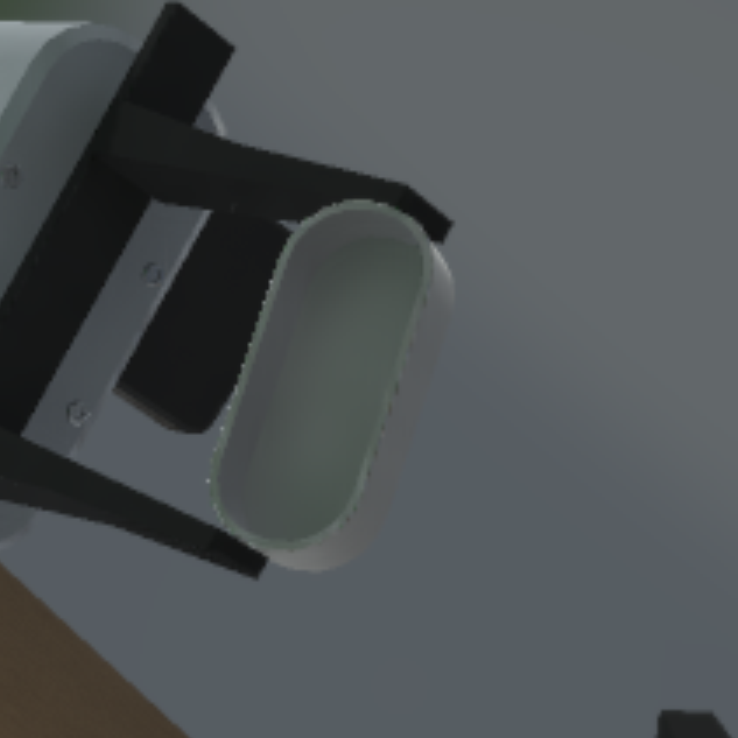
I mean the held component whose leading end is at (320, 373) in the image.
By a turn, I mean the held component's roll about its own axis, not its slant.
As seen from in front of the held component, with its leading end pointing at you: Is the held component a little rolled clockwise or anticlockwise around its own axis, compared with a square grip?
Anticlockwise
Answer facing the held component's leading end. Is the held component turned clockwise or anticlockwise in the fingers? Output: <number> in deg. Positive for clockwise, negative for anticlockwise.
-12
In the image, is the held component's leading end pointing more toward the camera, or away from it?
Toward
